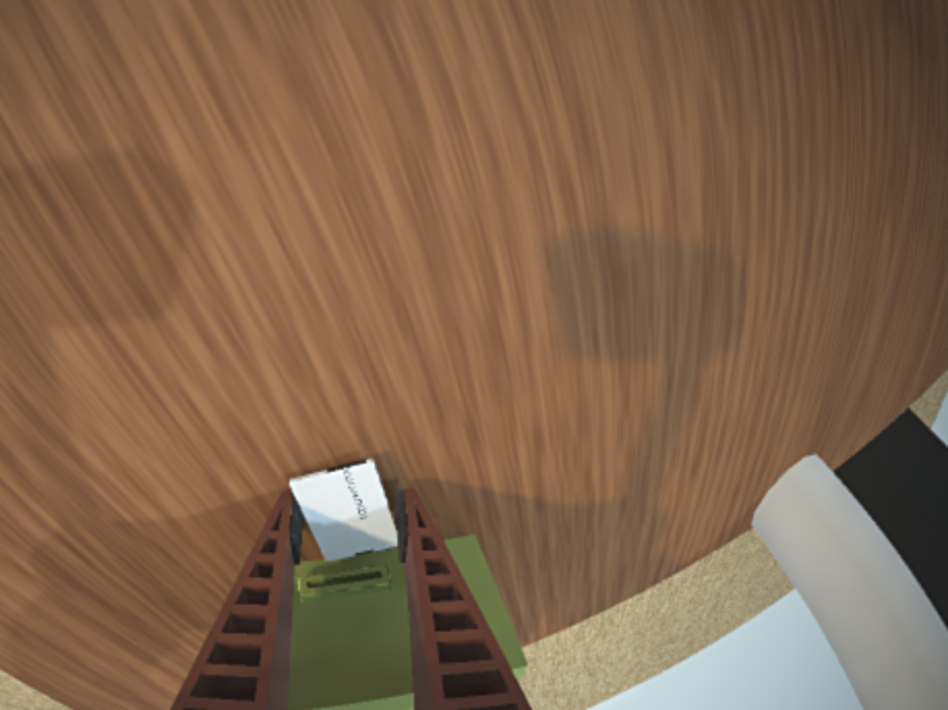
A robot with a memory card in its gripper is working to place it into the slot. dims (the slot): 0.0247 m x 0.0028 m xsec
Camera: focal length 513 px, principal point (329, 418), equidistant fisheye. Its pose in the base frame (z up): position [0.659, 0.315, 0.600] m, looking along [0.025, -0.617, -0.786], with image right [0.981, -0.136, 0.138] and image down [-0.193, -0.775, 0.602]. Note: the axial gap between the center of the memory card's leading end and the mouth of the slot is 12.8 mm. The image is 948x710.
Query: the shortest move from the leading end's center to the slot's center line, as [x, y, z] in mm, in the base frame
[-6.3, 0.6, 0.7]

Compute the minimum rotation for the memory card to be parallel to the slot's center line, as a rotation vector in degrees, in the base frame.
[12, -1, -15]

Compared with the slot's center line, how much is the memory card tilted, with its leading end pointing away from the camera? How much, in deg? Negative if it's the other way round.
-10

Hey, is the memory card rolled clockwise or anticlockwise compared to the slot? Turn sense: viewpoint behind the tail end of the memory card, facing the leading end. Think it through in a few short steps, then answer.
Across its leading end, its midline runs from (326, 559) to (401, 543)
Matched to the slot, that would run from (326, 563) to (400, 539)
So it's rolled about 9° clockwise
Final answer: clockwise

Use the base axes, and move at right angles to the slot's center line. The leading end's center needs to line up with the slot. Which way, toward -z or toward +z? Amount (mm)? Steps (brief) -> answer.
Move to the right ≈ -6.2 mm, along [0.98, -0.09, 0.16]
Move further from the camera ≈ -1.7 mm, along [0.16, -0.01, -0.99]
z: -6.2 × 0.16 + -1.7 × -0.99 = 0.7 mm
Final answer: +z, 0.7 mm

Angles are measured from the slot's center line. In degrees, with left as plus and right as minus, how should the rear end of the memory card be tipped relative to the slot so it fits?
-16°

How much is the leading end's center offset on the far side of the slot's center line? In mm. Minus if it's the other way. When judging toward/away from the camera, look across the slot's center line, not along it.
1.7

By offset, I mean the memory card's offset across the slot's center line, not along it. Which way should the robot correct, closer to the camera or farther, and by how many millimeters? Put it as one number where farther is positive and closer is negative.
-1.7 mm

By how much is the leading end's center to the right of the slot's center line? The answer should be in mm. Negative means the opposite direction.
6.2

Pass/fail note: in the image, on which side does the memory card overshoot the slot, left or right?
Right

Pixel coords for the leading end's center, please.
(363, 551)

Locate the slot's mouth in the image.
(344, 579)

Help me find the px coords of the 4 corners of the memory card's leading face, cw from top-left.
(326, 557), (401, 541), (401, 545), (326, 562)

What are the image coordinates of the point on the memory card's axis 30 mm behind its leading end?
(332, 476)

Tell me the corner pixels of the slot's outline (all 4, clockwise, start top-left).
(306, 581), (380, 570), (382, 577), (307, 588)

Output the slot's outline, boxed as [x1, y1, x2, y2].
[306, 570, 382, 588]

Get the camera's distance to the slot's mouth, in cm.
17.0 cm

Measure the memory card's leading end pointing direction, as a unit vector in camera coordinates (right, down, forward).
[0.32, 0.84, 0.44]

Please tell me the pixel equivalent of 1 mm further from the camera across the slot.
2.5

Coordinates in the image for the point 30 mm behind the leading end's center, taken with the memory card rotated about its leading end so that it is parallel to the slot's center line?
(363, 484)

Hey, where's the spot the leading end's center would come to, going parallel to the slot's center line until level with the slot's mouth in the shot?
(363, 575)

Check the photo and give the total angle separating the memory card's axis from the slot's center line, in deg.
19°
